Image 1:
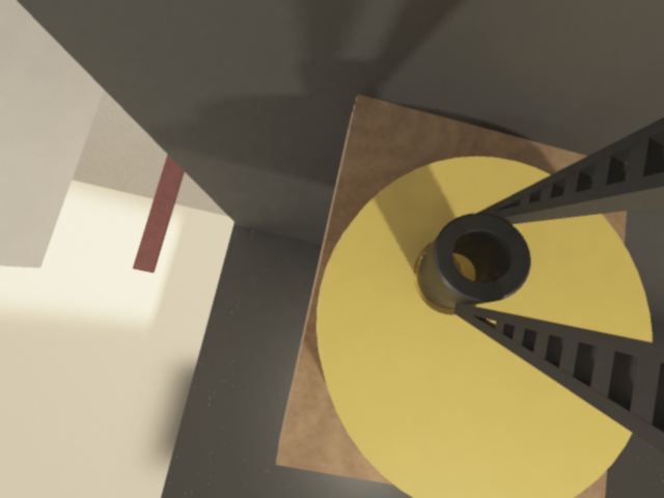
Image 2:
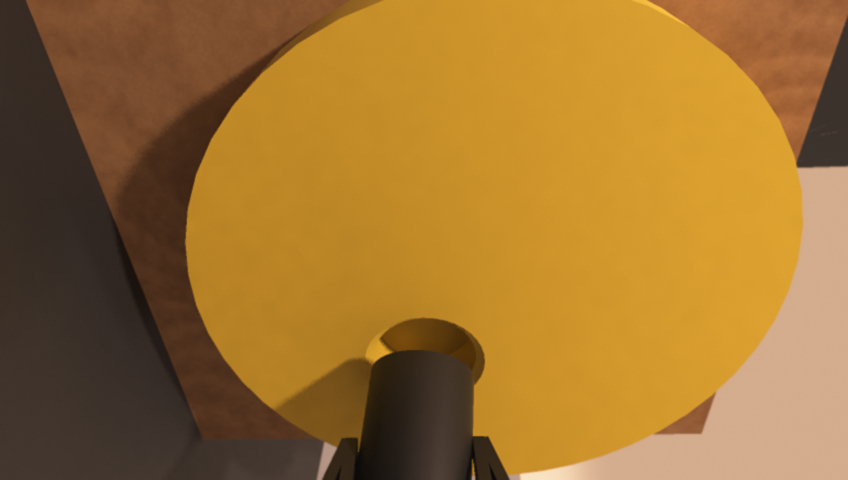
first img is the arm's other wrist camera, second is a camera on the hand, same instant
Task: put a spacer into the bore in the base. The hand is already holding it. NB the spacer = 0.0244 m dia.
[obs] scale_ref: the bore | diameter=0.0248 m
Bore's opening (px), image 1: x=450, y=275
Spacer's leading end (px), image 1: x=453, y=273
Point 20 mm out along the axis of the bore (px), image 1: x=483, y=273
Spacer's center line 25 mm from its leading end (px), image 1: x=476, y=258
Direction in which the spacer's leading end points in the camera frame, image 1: [0.14, 0.24, 0.96]
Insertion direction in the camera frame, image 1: [-0.10, 0.12, 0.99]
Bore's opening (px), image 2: x=425, y=362
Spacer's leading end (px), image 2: x=422, y=376
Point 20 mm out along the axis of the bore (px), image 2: x=423, y=432
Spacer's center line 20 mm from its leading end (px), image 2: x=415, y=461
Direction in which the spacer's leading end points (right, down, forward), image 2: [0.08, -0.76, 0.65]
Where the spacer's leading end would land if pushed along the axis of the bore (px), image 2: x=422, y=365
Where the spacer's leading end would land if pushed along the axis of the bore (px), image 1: x=449, y=273

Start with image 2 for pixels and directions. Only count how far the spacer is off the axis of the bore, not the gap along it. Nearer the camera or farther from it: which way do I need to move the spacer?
Nearer the camera.

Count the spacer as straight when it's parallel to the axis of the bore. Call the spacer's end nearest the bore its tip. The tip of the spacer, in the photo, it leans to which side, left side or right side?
right

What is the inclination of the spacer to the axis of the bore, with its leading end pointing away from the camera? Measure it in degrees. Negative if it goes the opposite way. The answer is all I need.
-16

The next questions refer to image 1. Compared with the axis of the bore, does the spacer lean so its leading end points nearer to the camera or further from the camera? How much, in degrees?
Further, 14°

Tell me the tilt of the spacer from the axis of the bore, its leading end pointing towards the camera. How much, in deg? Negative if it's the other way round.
-14
